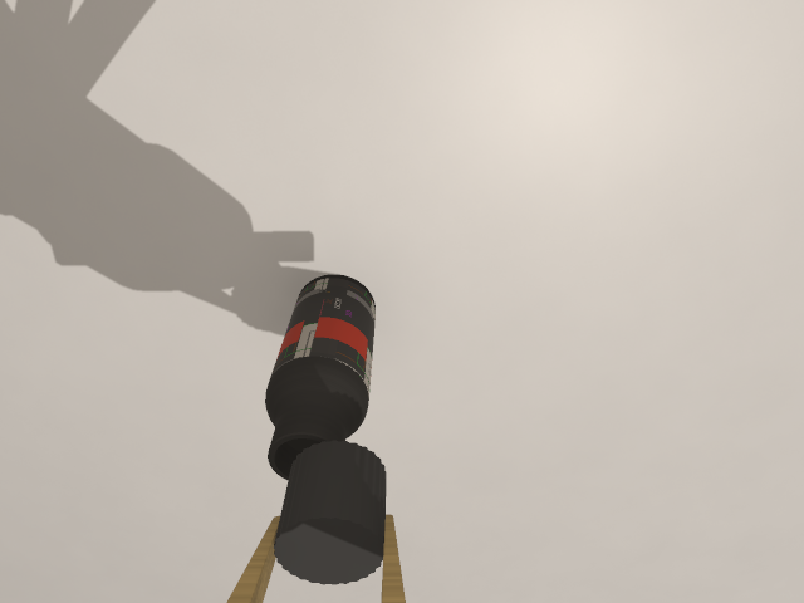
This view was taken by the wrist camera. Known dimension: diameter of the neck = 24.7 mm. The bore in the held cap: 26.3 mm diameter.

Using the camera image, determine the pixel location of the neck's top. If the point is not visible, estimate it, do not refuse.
[305, 460]
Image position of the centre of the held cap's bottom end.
[338, 474]
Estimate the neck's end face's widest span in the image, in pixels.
72 px
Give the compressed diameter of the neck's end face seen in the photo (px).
50 px
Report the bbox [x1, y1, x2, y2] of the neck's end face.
[269, 434, 340, 484]
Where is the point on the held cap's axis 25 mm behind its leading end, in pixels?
[330, 544]
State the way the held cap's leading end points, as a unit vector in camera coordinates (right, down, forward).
[-0.01, -0.51, 0.86]
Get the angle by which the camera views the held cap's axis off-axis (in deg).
50°
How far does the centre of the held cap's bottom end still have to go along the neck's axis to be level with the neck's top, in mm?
3 mm
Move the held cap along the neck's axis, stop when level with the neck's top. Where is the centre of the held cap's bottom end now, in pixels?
[339, 467]
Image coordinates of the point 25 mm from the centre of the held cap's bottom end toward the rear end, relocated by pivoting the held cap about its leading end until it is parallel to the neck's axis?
[329, 544]
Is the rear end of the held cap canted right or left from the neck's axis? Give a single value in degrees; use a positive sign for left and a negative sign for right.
-1
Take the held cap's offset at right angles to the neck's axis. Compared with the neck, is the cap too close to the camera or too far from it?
Too far
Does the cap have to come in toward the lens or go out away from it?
in
